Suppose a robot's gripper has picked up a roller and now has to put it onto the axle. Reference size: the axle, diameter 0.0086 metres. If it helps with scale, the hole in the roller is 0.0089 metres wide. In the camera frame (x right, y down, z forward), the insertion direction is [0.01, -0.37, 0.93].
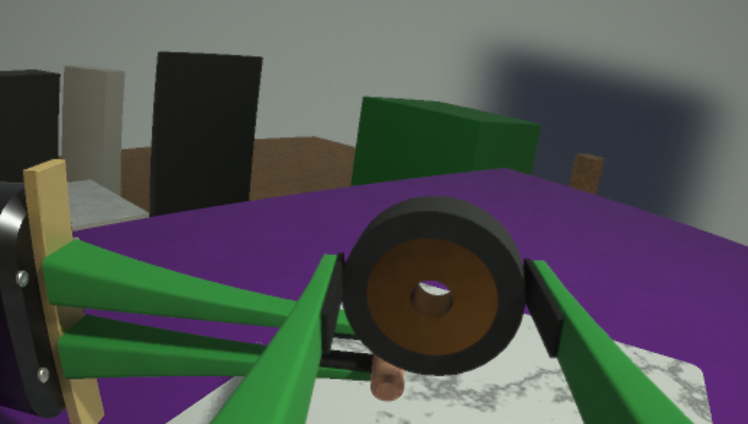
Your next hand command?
Tilt the roller's tail end 9.4 degrees to the right and 3.1 degrees toward the viewer, pivoting on its leading end. Shift the roller 12.5 mm to the left and 32.4 mm away from the viewer. Then slide it straight on.
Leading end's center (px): (436, 277)
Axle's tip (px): (387, 391)
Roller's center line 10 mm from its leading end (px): (431, 298)
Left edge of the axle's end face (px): (376, 391)
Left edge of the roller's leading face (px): (353, 273)
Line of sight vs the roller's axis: 26.6 degrees
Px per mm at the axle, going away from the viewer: 3.2
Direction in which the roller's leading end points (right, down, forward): [0.18, -0.42, 0.89]
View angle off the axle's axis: 34.5 degrees
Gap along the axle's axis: 3.3 mm
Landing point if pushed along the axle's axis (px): (436, 271)
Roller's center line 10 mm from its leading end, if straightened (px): (439, 296)
